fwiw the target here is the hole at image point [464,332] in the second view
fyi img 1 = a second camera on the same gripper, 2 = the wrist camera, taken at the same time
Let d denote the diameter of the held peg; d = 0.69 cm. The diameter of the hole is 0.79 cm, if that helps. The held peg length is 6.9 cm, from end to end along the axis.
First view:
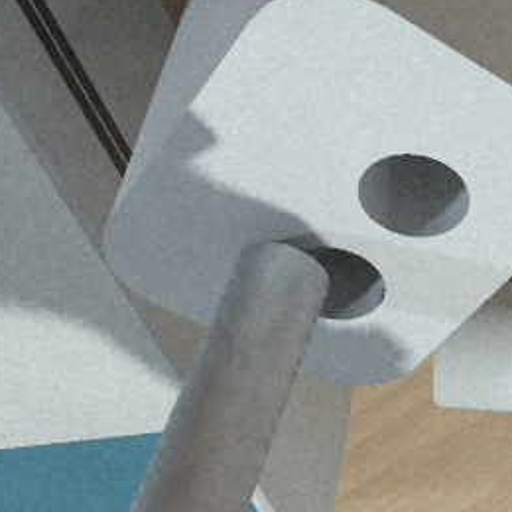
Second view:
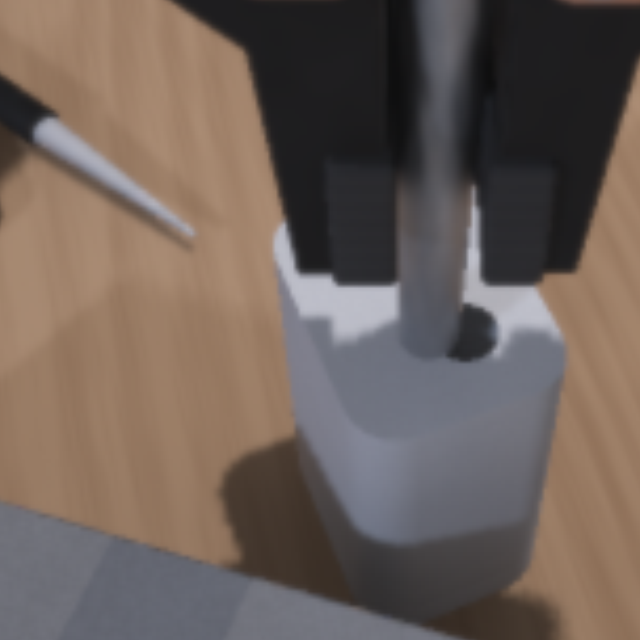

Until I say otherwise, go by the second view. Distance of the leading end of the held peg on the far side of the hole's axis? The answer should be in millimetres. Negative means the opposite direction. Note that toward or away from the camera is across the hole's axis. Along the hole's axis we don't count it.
-1.0
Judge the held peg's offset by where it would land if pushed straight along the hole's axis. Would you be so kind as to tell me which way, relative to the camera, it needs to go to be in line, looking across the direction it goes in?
Away from the camera
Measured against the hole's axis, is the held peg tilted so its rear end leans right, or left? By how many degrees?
1° right
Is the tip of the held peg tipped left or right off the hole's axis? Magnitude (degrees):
1° left
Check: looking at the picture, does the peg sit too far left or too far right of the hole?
Too far left
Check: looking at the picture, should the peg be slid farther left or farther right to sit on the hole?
Farther right
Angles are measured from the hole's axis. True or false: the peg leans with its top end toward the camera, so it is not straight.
True
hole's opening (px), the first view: [332, 284]
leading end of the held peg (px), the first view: [288, 260]
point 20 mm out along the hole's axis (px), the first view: [290, 500]
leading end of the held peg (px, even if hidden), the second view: [428, 335]
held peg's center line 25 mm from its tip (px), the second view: [433, 227]
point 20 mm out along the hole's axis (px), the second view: [471, 218]
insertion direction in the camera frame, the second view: [-0.10, 0.62, 0.77]
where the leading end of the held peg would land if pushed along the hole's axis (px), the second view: [428, 338]
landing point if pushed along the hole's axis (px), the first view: [290, 255]
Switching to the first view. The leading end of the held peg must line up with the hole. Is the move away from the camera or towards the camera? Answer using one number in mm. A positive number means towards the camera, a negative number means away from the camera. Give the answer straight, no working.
-2.2
